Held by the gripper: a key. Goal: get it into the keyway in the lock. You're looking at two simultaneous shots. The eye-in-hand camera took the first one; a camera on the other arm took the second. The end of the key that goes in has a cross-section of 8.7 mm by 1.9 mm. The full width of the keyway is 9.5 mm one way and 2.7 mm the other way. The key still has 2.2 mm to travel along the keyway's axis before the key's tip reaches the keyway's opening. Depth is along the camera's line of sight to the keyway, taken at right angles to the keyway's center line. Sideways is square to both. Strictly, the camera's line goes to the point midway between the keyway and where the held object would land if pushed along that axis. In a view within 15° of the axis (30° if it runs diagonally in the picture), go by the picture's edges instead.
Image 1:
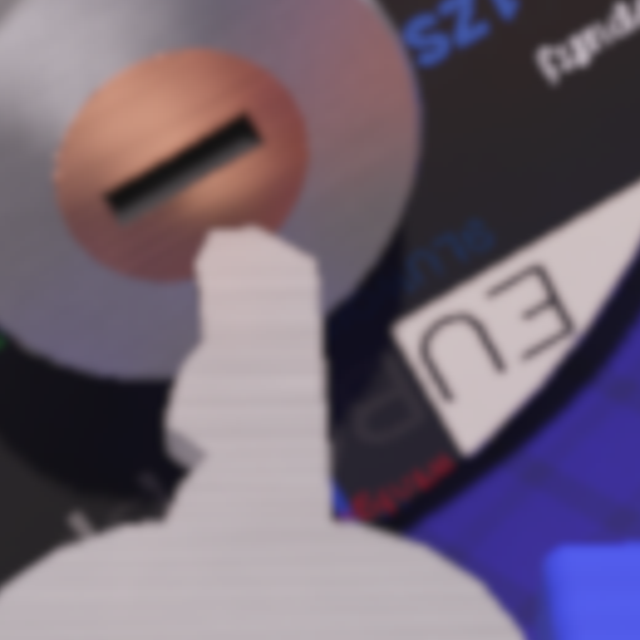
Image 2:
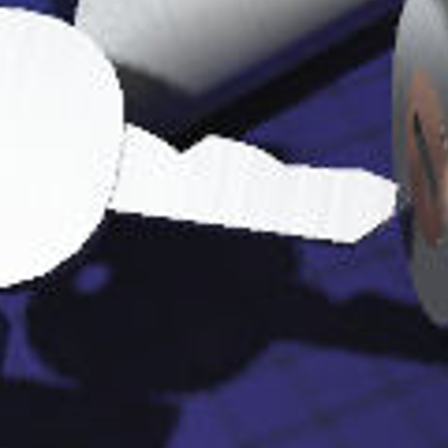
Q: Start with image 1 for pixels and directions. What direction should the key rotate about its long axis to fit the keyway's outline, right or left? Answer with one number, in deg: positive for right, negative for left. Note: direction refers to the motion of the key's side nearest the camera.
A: -25
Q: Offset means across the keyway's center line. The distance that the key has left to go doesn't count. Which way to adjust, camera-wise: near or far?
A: Near.
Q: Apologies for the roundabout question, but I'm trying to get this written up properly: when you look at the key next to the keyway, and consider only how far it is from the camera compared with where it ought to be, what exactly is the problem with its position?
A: It's too far from the camera
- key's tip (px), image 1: (236, 243)
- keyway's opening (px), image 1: (183, 168)
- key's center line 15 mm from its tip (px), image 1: (238, 420)
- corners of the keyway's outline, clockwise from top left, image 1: (99, 193), (246, 107), (266, 143), (121, 228)
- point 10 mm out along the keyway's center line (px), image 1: (228, 255)
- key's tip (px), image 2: (395, 202)
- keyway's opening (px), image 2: (426, 158)
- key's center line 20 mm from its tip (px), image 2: (163, 171)
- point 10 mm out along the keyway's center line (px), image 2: (306, 165)
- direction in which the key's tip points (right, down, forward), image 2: [0.97, 0.13, -0.18]
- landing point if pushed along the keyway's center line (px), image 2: (421, 200)
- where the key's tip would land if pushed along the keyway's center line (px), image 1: (226, 224)
